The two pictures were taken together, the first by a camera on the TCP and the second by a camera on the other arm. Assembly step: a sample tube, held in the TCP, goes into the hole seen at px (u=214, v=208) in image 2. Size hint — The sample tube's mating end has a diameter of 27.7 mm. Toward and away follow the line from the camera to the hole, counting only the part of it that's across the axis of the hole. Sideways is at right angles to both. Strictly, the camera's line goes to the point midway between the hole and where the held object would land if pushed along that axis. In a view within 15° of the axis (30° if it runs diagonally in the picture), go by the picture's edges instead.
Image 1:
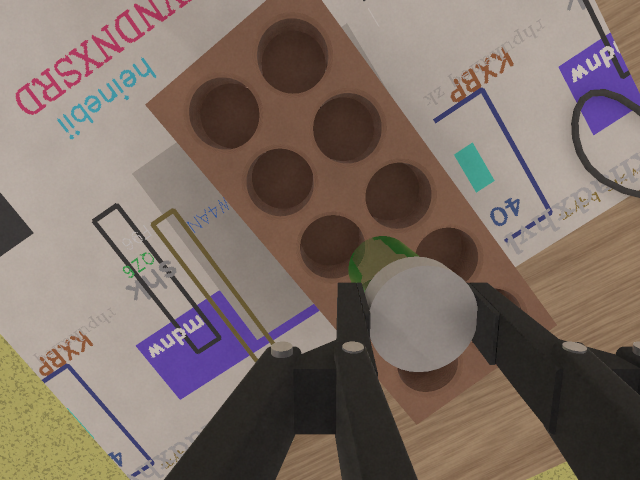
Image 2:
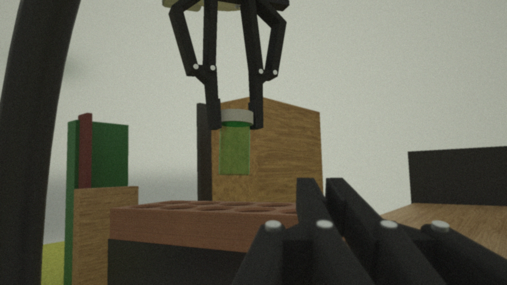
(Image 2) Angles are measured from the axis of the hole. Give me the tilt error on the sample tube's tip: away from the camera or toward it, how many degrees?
Toward the camera, 1.6°

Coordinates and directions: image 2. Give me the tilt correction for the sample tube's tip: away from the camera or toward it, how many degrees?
Away from the camera, 1.6°

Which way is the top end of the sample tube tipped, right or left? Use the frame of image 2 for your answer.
It's tipped right.

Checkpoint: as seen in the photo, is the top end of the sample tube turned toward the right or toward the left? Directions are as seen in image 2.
right

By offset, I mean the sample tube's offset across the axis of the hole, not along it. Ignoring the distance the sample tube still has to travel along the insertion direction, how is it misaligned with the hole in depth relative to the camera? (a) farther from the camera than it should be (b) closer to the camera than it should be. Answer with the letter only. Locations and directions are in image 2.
a

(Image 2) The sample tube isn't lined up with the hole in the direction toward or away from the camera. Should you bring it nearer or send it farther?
Nearer

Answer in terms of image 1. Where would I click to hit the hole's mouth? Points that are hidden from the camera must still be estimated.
(332, 248)

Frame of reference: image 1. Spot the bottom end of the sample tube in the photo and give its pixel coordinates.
(380, 267)

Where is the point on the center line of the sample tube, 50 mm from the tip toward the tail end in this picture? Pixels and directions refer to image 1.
(415, 310)

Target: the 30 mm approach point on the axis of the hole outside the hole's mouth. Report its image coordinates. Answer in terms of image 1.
(337, 265)

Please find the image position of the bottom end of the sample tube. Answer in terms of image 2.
(234, 175)

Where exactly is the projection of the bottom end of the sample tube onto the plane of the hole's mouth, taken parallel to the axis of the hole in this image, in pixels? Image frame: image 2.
(234, 207)

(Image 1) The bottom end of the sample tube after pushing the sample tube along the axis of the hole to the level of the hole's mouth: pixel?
(370, 251)

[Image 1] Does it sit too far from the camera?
Yes.

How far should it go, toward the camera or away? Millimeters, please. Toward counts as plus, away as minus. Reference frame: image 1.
+9 mm

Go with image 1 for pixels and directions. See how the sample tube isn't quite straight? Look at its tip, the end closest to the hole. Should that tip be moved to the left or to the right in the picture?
Right

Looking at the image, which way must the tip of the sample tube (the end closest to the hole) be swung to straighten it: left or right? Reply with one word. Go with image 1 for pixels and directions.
right
